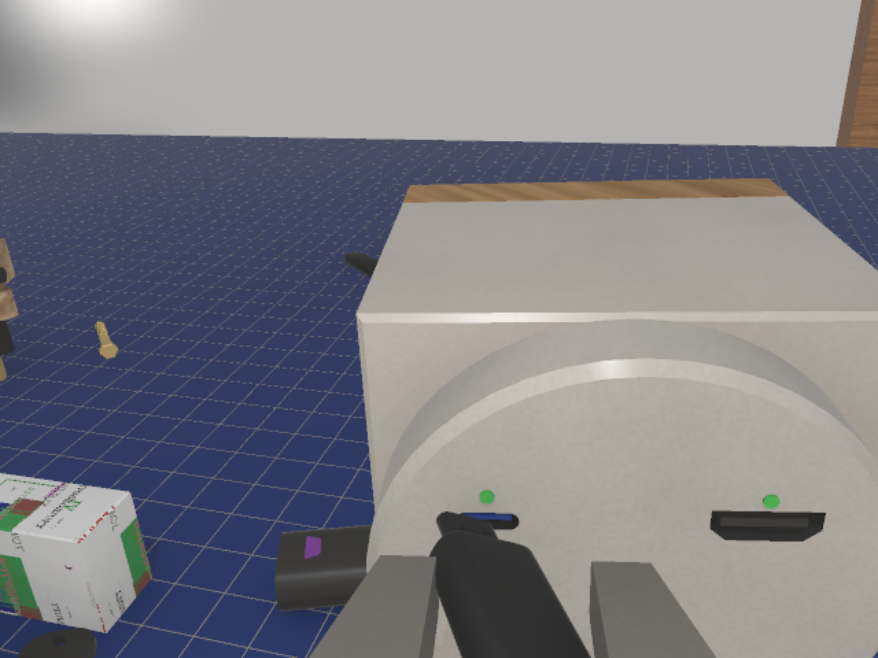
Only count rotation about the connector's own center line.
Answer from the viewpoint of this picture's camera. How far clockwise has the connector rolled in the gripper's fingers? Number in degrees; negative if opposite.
+29

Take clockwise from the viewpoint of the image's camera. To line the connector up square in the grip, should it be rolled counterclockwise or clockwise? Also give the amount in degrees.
Counterclockwise, 29 degrees

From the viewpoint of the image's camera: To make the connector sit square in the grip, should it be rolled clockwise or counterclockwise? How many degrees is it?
Counterclockwise, 29 degrees
